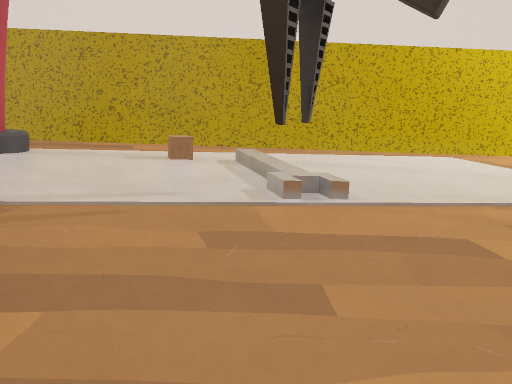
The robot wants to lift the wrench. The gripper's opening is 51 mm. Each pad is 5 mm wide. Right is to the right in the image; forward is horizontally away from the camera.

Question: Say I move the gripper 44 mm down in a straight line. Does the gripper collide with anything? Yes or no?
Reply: Yes
